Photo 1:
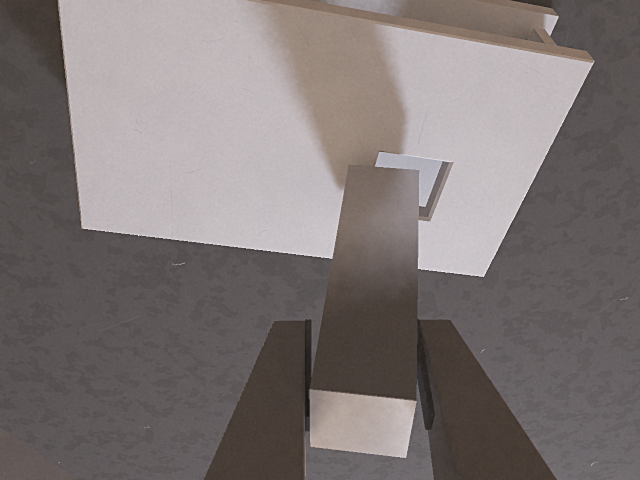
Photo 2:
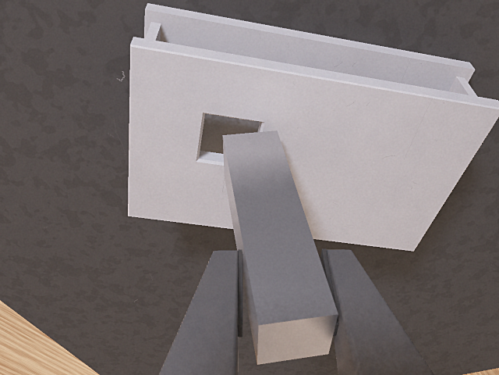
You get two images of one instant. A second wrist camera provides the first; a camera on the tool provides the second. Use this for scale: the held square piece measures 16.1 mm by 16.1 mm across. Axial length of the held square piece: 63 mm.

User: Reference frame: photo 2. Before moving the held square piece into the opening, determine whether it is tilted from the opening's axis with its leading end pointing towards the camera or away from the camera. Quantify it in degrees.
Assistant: Towards, 1°
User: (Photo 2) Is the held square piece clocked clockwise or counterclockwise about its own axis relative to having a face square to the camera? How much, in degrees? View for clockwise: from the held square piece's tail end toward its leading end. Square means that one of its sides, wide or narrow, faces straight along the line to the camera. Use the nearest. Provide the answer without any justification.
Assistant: Clockwise, 11°
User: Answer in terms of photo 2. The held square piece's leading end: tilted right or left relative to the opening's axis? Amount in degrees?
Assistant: Left, 9°
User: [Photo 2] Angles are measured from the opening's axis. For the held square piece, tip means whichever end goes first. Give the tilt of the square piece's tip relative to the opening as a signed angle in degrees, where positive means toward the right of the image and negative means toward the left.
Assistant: -9°
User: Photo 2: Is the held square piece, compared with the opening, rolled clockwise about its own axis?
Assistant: No
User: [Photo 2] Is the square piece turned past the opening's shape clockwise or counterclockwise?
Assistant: counterclockwise
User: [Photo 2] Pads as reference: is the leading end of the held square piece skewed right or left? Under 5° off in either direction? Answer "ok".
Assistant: Left
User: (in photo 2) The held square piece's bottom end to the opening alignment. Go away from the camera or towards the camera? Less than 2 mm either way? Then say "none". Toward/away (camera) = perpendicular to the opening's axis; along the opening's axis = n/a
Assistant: none
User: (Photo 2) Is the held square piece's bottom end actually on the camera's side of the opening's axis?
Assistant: No
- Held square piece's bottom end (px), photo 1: [381, 195]
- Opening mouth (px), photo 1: [405, 187]
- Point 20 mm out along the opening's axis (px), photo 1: [416, 242]
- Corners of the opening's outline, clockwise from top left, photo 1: [379, 153], [449, 163], [428, 219], [362, 210]
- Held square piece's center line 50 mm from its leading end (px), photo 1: [365, 363]
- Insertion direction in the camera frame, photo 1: [-0.03, -0.67, 0.74]
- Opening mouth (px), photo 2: [229, 142]
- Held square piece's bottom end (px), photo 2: [249, 154]
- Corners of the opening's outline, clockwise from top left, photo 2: [204, 115], [262, 123], [251, 167], [198, 160]
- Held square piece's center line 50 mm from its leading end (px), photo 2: [283, 291]
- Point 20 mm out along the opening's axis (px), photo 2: [227, 185]
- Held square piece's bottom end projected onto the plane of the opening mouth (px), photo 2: [249, 145]
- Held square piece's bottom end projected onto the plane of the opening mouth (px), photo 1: [379, 184]
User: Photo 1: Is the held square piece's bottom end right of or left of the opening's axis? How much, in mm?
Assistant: Left, 6.0 mm
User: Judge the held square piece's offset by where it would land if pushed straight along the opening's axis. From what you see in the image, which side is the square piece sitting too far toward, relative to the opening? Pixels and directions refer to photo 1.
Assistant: The left
